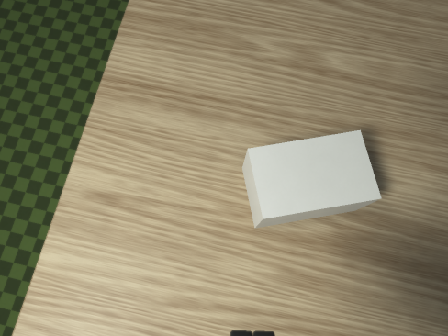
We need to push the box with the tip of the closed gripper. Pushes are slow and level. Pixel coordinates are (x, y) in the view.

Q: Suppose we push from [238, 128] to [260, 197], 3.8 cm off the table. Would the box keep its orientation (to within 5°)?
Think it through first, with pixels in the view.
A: In the view, it goes mostly down.
The center of mass is at [304, 181]. Projected to the push's height, it's at [308, 177].
The push's line passes left of the center of mass.
Pushing down, left of the center of mass, turns it counterclockwise.
Answer: No.
